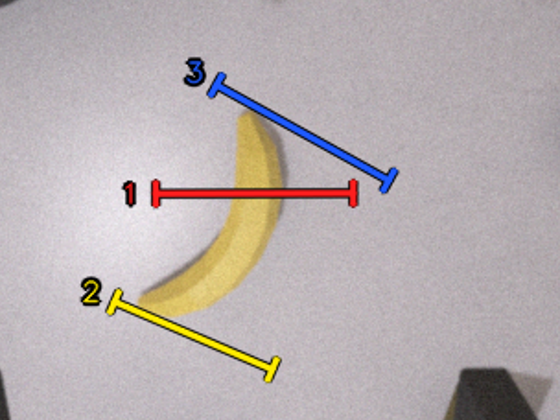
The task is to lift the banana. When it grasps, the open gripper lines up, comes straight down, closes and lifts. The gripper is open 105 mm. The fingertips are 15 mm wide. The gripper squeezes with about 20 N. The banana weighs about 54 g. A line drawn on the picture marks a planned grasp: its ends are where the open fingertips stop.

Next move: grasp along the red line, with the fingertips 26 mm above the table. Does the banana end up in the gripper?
No
